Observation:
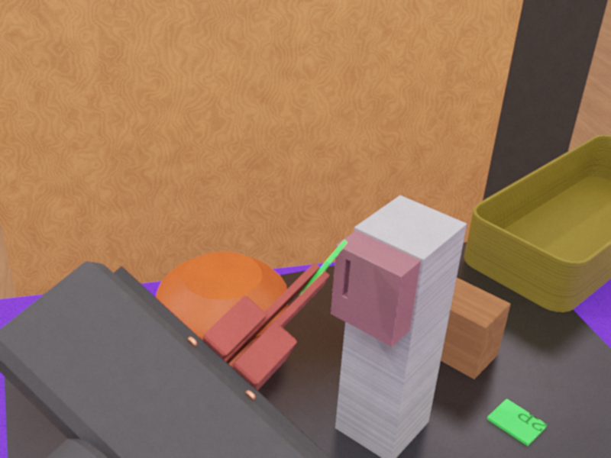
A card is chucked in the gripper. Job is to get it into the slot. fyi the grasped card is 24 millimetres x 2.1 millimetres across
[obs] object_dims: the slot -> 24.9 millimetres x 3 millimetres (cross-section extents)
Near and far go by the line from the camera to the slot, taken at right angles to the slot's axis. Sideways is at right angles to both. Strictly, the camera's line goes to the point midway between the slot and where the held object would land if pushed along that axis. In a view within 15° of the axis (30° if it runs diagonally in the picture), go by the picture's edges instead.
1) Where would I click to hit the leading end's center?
(332, 257)
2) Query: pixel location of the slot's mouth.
(346, 278)
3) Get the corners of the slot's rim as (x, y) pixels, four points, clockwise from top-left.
(345, 259), (350, 261), (346, 297), (342, 295)
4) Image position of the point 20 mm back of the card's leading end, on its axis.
(321, 270)
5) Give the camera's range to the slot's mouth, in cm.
42.0 cm
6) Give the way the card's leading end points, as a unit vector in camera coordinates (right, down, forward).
[0.31, -0.29, 0.91]
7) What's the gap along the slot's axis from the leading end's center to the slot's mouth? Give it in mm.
11 mm
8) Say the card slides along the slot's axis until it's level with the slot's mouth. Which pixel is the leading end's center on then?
(345, 248)
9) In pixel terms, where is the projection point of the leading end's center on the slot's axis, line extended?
(333, 288)
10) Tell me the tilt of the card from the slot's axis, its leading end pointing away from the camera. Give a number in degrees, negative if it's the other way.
+23
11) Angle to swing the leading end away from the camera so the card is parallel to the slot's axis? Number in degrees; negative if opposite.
-23
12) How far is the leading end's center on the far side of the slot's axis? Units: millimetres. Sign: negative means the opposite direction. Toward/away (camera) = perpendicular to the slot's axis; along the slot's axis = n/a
-14
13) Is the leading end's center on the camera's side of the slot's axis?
yes
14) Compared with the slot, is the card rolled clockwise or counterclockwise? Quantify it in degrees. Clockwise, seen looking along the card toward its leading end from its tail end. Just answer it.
25° clockwise
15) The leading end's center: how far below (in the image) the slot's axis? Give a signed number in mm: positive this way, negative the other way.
-13
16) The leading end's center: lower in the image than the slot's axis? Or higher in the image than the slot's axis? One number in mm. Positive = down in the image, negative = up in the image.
-13
